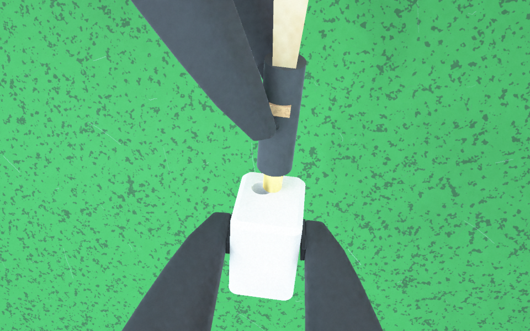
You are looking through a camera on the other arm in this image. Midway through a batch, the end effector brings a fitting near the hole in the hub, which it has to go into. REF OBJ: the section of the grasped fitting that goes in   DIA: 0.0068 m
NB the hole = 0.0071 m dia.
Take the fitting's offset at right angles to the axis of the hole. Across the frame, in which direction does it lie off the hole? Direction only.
right
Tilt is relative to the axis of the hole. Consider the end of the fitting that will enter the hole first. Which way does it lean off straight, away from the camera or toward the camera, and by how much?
Away from the camera, 5°
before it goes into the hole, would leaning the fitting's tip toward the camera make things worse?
no
